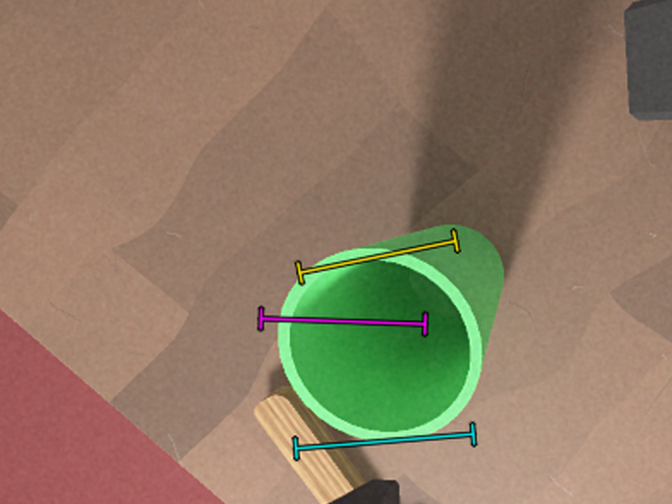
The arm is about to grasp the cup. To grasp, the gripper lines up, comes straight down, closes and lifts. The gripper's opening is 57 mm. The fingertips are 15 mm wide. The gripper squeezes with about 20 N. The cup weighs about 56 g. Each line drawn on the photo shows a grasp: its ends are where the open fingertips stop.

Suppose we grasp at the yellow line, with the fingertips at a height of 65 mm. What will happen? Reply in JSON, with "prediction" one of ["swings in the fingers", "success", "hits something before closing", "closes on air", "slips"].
{"prediction": "hits something before closing"}
